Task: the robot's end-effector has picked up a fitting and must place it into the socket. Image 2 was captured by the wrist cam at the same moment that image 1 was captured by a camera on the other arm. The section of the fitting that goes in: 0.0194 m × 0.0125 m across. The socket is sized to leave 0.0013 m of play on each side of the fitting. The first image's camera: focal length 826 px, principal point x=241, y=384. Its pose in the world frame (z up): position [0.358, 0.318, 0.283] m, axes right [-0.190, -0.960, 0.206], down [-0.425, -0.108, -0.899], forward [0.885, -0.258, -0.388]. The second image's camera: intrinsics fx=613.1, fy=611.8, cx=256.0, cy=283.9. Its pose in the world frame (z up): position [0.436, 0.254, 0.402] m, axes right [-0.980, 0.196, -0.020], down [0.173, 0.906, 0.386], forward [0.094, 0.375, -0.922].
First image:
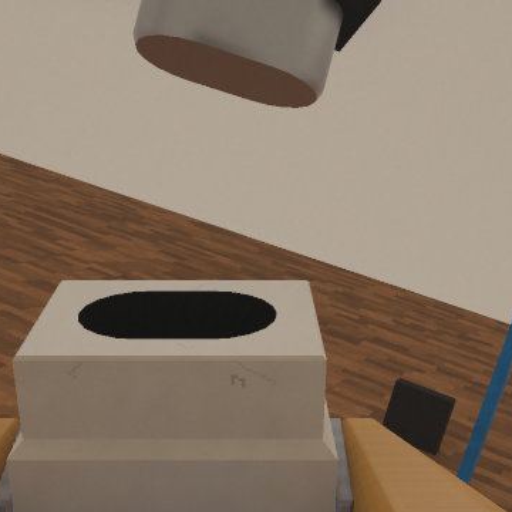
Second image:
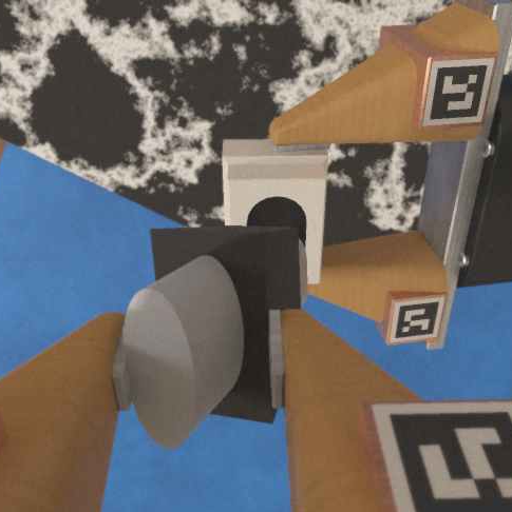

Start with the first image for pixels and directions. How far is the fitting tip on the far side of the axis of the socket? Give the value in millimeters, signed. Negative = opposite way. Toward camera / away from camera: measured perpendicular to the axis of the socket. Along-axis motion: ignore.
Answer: 0.0

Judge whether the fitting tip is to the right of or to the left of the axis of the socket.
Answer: right

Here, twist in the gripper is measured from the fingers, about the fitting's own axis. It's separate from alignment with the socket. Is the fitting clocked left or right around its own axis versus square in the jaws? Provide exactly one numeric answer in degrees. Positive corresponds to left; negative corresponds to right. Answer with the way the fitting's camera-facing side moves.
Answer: -3

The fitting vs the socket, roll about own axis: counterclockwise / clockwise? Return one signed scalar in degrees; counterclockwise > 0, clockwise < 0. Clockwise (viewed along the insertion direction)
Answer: 6

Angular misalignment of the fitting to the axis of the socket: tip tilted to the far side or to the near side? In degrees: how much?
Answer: near side, 23°

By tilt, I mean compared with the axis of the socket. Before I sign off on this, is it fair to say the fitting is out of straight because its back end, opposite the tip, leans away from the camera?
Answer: Yes

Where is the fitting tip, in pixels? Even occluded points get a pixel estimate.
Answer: x=226, y=73

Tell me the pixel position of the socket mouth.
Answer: x=177, y=313

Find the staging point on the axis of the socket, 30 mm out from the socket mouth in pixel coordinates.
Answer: x=167, y=18

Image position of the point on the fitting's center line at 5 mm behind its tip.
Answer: x=239, y=24

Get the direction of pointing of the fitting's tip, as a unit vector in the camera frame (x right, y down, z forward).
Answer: [-0.25, 0.97, 0.03]

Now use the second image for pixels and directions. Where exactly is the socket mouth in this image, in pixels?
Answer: x=276, y=235

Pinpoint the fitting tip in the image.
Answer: x=281, y=270

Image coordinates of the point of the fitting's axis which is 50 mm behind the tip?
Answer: x=164, y=367

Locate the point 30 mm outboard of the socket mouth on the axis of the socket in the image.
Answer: x=283, y=305

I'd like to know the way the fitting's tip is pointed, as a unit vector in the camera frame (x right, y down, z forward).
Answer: [0.37, -0.30, 0.88]

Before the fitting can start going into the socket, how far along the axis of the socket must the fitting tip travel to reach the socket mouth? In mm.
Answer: 25.0 mm

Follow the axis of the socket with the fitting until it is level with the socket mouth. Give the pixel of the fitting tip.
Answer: x=275, y=215

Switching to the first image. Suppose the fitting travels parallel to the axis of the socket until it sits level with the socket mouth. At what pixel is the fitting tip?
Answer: x=228, y=312

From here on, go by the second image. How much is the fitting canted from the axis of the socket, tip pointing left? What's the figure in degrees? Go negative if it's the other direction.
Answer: -21

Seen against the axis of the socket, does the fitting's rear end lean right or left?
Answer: left
